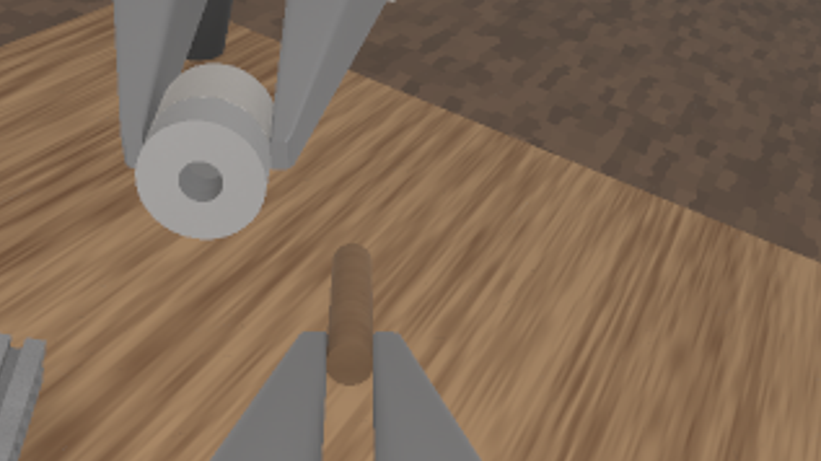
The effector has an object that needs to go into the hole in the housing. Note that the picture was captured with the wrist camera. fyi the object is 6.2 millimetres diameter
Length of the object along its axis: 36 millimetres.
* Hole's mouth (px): (200, 181)
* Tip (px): (352, 261)
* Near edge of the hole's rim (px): (202, 161)
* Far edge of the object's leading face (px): (348, 279)
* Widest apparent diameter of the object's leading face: 39 px
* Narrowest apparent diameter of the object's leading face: 36 px
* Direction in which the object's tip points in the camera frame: [0.00, -0.44, 0.90]
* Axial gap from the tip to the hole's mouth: 2.6 mm
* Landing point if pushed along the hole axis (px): (352, 253)
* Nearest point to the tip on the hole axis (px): (198, 189)
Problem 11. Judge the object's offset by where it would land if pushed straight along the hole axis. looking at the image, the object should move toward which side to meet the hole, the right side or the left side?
the left side
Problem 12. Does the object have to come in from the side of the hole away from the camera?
Yes
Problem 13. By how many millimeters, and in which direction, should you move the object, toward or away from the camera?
8.3 mm toward the camera
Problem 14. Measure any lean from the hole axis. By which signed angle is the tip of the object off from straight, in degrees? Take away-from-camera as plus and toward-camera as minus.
+8°
